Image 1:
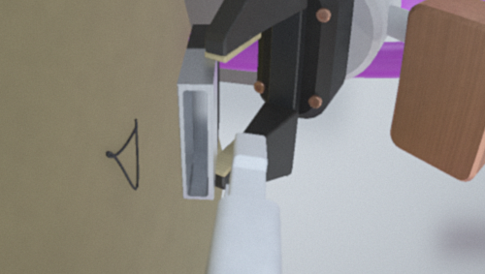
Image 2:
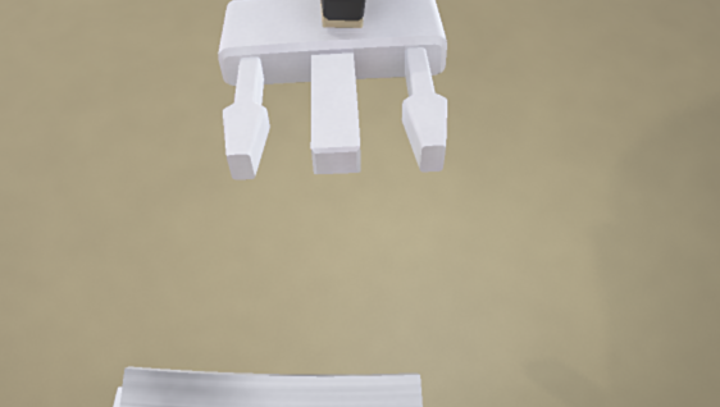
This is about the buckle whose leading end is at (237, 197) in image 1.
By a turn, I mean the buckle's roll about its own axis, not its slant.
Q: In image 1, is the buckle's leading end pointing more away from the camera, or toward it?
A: away

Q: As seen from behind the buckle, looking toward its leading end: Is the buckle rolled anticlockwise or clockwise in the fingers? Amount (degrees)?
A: clockwise, 7°

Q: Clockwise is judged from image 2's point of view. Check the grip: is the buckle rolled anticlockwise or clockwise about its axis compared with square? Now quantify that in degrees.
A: anticlockwise, 7°

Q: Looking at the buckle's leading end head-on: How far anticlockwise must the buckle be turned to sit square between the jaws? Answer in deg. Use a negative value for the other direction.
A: -7
